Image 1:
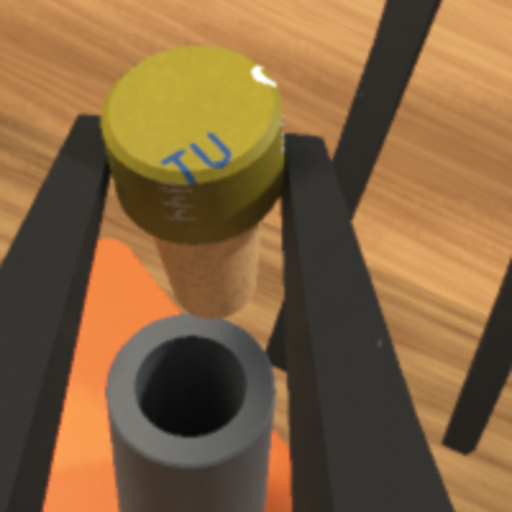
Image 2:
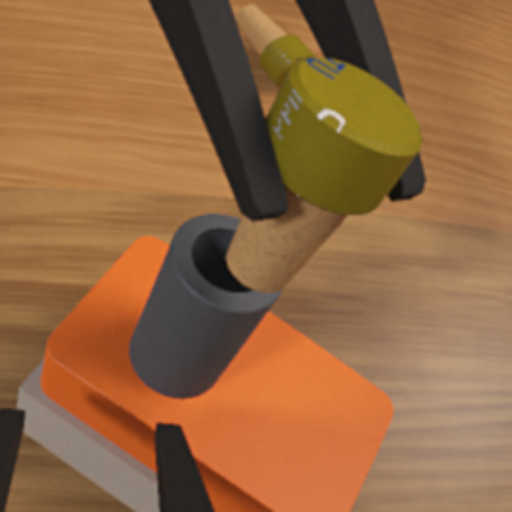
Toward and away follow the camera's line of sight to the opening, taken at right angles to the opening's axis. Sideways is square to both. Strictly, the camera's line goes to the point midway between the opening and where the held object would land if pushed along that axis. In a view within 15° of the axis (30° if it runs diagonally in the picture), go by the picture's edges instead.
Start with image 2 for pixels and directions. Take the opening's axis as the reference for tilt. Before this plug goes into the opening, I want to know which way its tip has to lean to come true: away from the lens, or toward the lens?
Away from the lens
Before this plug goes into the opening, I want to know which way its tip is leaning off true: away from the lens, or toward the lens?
Toward the lens
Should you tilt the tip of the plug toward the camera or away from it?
away
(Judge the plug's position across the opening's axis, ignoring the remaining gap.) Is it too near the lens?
Yes
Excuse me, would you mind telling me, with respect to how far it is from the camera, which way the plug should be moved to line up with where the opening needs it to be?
Farther from the camera
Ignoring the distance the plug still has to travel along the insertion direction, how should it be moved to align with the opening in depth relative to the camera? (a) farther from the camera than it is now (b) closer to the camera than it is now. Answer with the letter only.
a
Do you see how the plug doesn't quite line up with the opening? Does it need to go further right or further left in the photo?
It needs to go further left.
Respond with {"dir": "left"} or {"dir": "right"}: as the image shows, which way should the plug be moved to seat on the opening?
{"dir": "left"}
